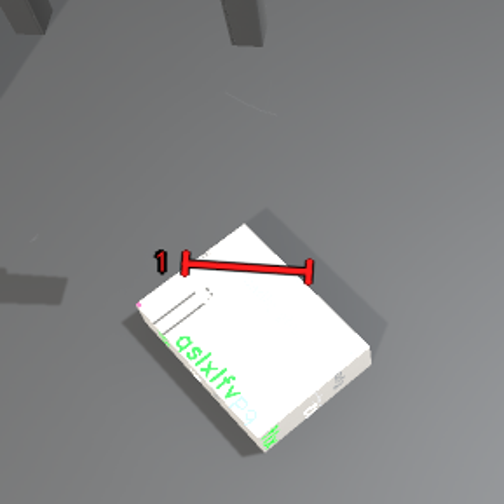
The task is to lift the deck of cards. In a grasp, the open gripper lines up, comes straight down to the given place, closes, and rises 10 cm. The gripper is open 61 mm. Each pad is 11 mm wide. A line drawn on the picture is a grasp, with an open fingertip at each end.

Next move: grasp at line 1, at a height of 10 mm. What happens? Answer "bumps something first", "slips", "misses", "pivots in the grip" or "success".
slips
